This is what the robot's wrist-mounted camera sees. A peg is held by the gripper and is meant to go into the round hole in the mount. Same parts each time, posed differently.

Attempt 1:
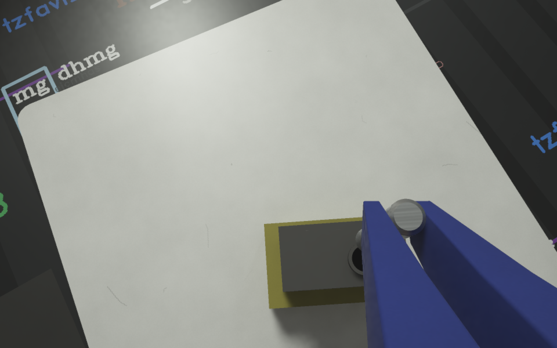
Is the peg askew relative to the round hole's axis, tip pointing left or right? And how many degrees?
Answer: right, 1°

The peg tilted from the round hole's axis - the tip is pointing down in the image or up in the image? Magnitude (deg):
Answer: up, 1°

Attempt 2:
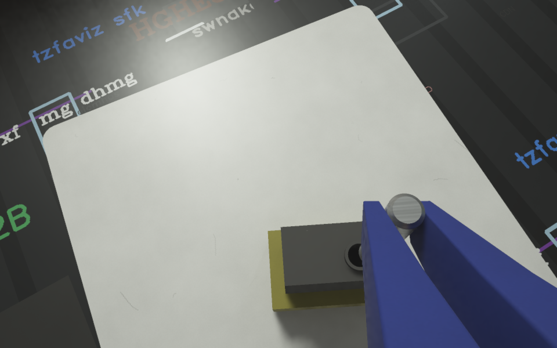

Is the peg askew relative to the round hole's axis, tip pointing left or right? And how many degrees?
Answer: right, 1°

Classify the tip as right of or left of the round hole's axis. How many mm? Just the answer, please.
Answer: right, 1 mm

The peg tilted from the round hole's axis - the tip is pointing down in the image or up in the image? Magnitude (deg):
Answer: 0°

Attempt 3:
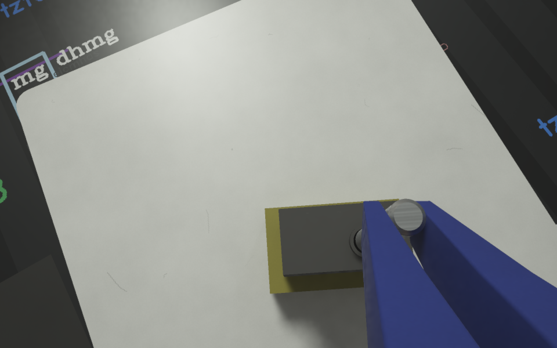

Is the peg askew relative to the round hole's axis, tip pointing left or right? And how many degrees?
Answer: 0°

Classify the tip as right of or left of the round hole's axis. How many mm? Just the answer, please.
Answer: 0 mm

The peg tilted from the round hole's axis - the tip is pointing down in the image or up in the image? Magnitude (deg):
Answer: 0°

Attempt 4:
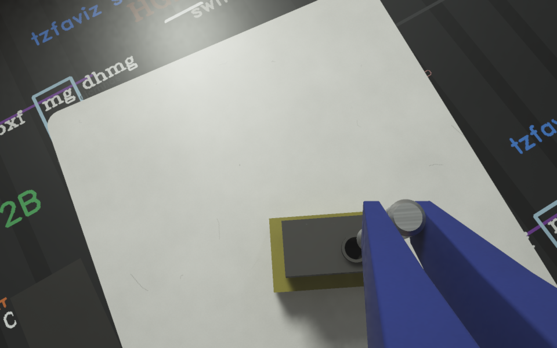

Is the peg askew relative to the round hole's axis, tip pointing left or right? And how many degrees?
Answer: right, 1°

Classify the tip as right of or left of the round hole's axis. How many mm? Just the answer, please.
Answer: 0 mm

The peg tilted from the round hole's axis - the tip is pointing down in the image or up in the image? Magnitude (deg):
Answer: 0°

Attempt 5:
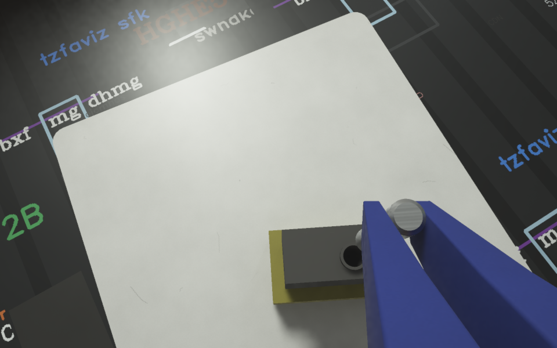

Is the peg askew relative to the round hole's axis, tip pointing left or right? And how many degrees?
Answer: right, 1°

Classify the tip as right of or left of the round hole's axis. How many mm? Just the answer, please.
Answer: left, 2 mm

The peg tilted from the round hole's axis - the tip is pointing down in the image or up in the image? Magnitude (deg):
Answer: up, 4°

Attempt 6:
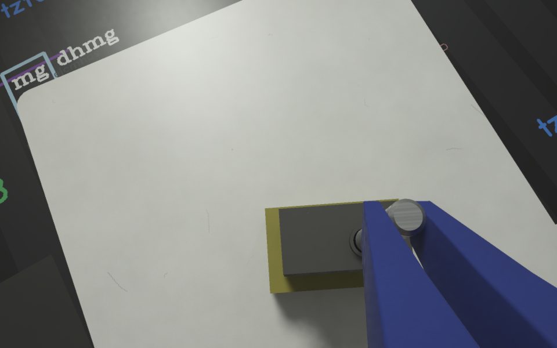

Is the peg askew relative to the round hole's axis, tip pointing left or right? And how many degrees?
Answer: 0°

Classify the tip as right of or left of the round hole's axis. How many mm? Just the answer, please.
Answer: 0 mm

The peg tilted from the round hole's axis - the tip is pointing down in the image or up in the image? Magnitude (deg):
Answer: 0°

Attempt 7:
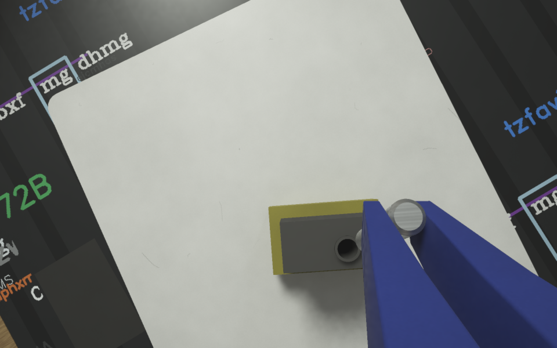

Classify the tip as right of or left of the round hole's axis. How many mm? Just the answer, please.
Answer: right, 1 mm

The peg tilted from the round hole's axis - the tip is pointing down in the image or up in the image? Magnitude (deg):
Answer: down, 12°

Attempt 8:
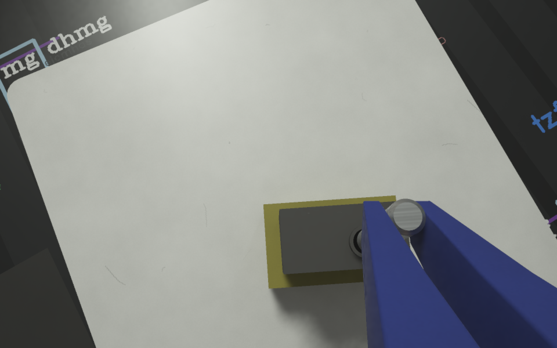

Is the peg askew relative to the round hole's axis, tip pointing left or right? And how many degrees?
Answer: right, 3°

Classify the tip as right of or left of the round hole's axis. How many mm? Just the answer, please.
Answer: 0 mm

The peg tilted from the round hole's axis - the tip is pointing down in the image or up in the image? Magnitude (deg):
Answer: down, 3°
